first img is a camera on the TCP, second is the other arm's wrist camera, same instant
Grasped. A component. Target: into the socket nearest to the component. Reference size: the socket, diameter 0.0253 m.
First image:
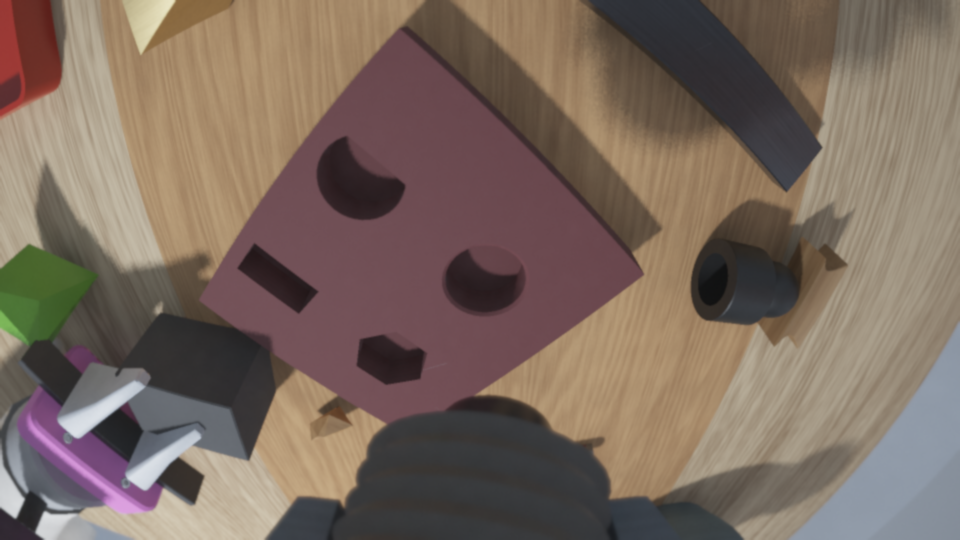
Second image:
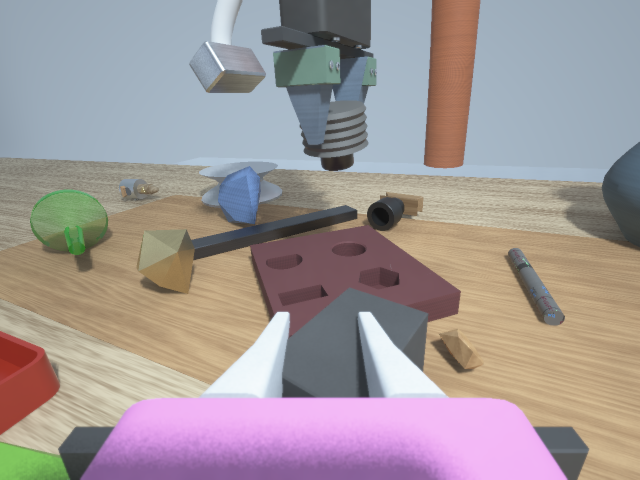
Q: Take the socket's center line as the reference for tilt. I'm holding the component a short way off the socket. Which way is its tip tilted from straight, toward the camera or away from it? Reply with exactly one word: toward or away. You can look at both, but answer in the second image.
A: away
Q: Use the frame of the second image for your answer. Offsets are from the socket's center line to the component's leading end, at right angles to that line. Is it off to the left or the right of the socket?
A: left
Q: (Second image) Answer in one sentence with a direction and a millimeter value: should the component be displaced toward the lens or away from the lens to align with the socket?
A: It should be displaced 3 mm toward the lens.
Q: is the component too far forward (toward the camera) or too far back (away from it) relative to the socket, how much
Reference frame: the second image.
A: too far back, 3 mm
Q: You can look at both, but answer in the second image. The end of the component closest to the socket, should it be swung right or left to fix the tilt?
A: It should be swung left.
